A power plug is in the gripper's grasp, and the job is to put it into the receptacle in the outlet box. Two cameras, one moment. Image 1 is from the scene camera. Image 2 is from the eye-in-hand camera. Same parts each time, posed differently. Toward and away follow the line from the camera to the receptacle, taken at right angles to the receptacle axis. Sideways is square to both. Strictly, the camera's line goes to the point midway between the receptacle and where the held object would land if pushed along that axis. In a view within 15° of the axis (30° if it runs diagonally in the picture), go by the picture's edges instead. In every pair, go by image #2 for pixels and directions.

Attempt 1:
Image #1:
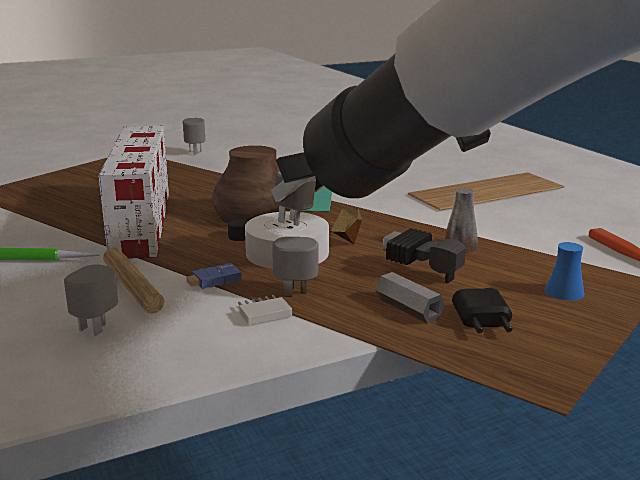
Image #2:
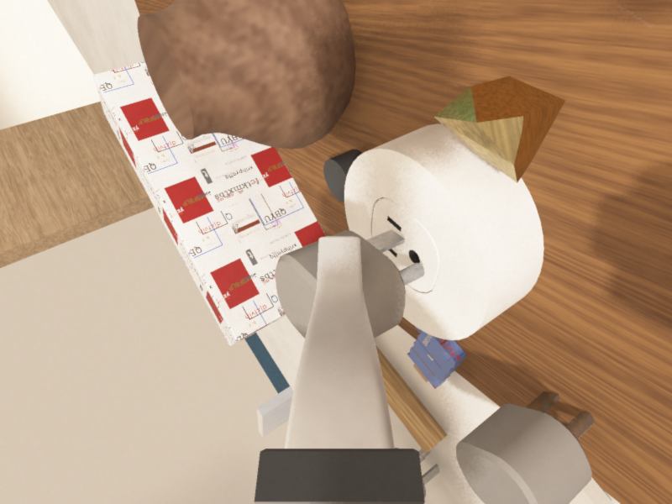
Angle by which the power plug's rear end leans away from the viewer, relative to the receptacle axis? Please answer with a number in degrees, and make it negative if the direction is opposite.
-7

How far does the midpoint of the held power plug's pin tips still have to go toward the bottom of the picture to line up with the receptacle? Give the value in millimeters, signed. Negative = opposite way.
-4.5

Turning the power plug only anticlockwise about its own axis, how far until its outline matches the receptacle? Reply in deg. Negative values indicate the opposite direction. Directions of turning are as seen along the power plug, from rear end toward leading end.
-7

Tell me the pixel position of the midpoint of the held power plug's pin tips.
x=407, y=259

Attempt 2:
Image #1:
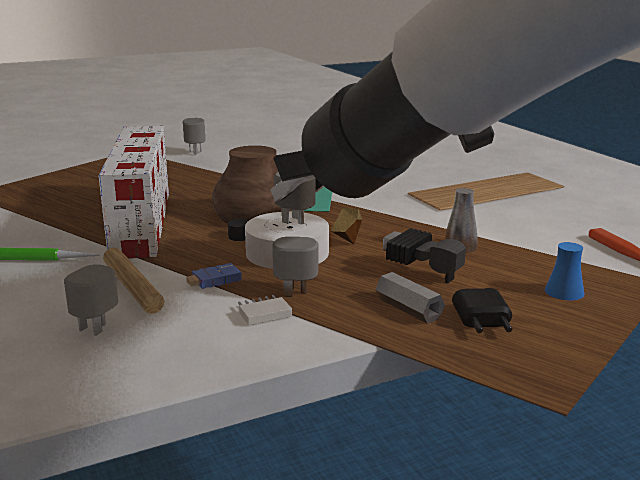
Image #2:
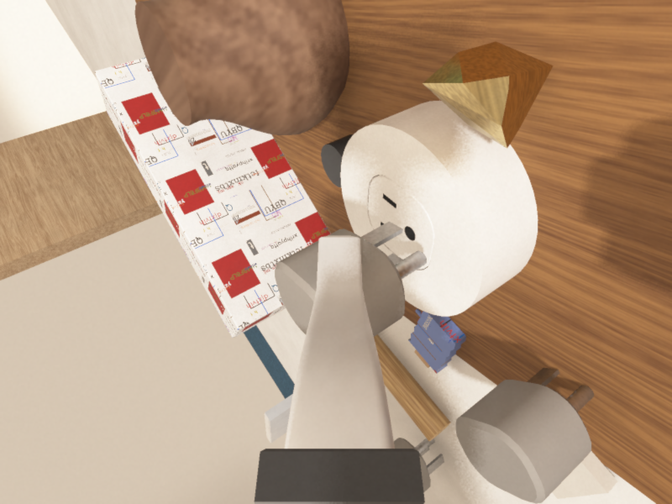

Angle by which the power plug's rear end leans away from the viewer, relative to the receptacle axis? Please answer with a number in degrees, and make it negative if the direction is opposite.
0

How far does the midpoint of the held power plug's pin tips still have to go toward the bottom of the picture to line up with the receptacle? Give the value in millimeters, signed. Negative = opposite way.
-9.0

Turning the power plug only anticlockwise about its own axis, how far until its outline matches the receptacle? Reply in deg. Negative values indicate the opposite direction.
-14

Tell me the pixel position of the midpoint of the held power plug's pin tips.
x=409, y=249

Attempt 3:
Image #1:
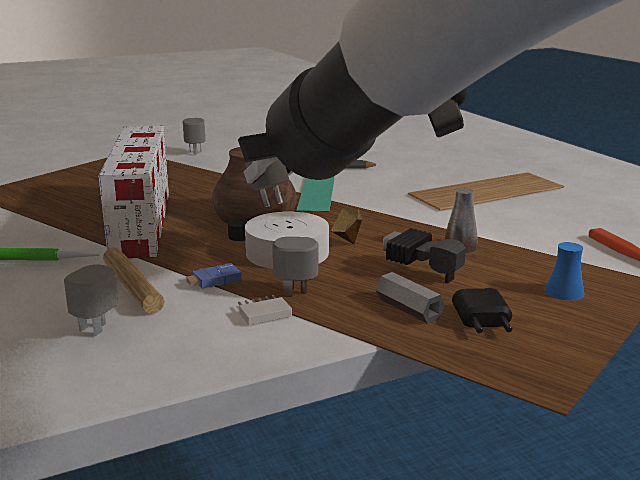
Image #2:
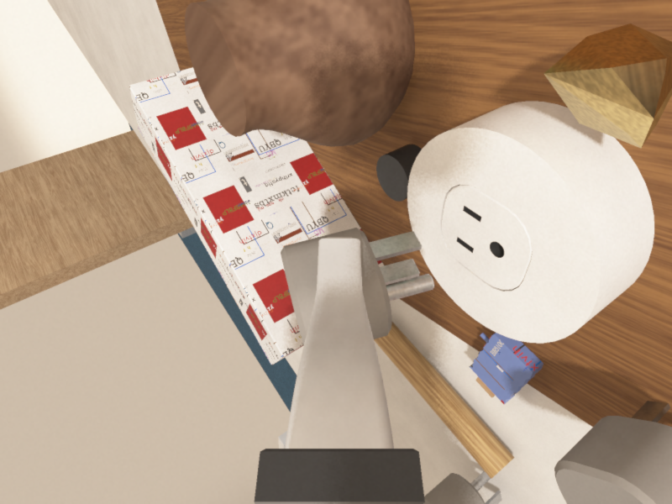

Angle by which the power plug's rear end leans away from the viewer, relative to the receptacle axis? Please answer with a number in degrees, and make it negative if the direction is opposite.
16

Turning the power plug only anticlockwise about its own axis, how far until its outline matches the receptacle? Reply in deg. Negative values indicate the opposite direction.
3

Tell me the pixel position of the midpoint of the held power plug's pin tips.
x=423, y=266

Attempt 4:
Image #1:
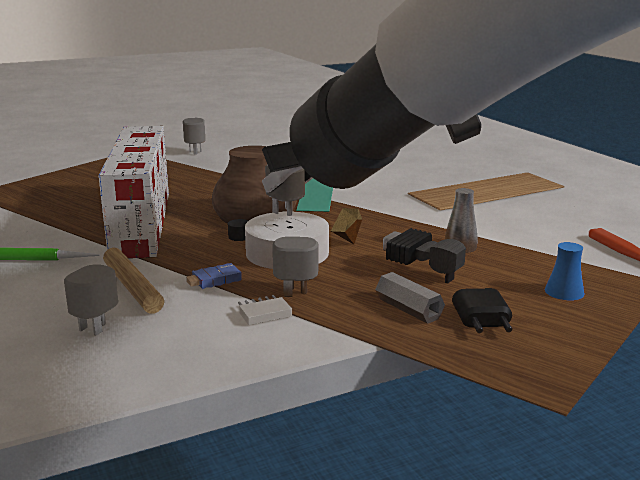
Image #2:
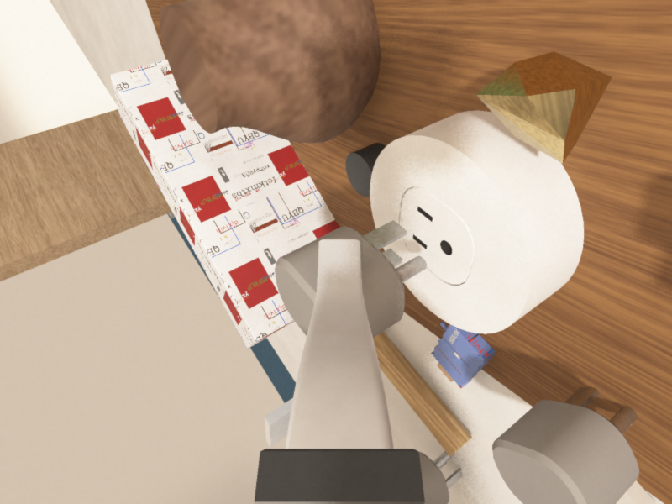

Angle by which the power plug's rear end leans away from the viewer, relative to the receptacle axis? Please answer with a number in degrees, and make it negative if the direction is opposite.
0

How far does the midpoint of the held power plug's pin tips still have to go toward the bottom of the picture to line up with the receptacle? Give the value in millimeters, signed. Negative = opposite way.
0.0

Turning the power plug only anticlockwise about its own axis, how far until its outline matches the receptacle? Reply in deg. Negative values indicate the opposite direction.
0

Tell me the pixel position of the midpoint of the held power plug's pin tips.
x=409, y=250

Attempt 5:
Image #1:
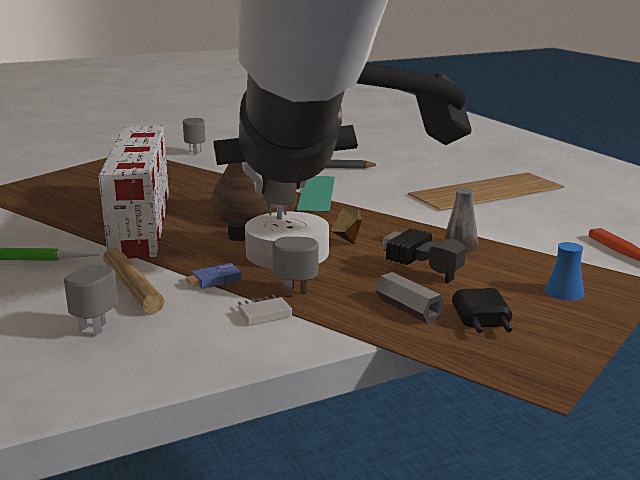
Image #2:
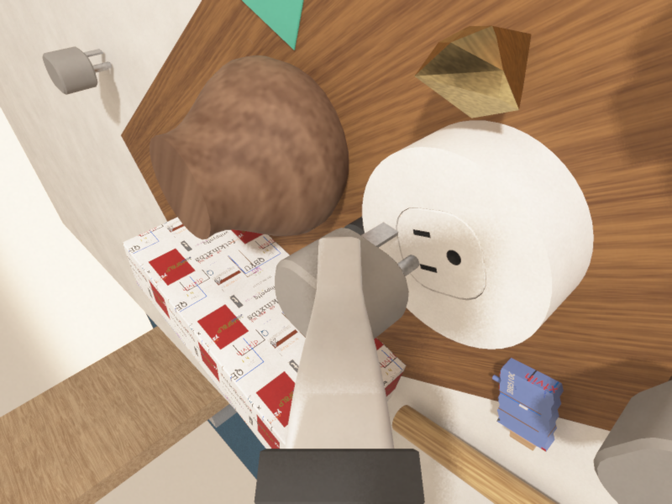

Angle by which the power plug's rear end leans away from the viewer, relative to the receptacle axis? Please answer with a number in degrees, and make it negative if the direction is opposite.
-3

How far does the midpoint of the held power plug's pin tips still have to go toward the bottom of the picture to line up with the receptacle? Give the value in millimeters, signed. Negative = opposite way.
7.7

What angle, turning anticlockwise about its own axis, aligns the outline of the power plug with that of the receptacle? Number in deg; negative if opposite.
25

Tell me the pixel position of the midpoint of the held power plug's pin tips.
x=400, y=251

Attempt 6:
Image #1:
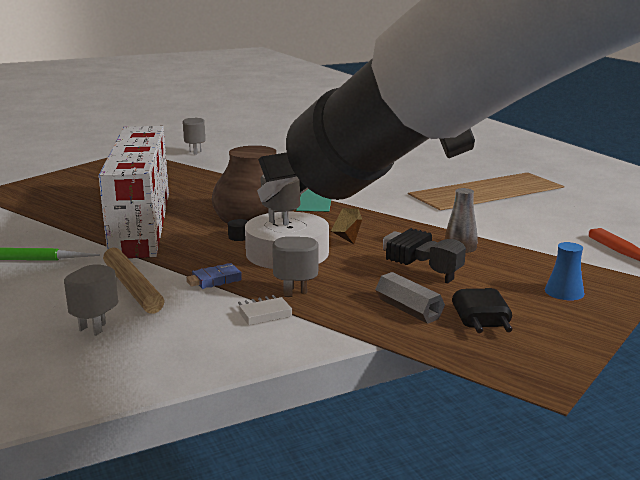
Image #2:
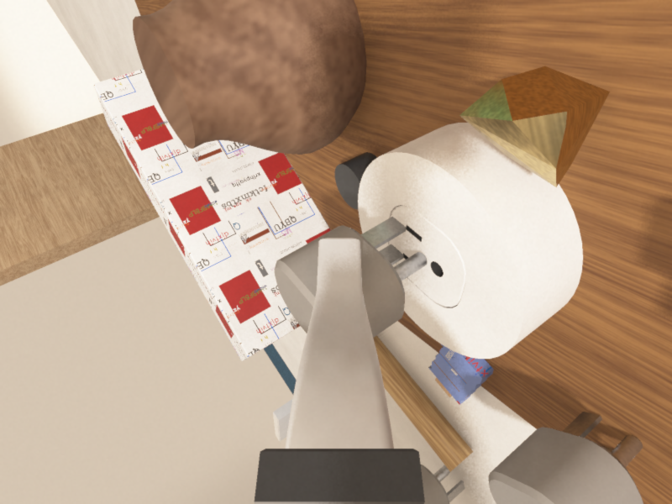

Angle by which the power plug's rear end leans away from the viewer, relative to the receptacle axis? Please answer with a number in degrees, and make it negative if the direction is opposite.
1

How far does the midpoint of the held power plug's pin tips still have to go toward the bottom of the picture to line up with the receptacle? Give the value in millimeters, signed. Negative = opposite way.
4.9

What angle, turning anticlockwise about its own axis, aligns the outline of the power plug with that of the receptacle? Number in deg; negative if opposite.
0

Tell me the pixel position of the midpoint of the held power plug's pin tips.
x=409, y=246
